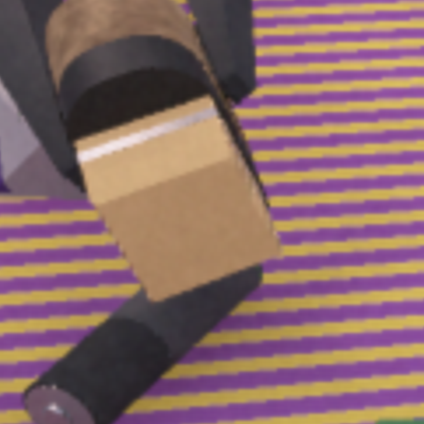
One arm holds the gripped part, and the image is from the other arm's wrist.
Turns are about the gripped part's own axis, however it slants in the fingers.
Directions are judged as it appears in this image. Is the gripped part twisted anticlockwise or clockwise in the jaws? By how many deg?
clockwise, 13°
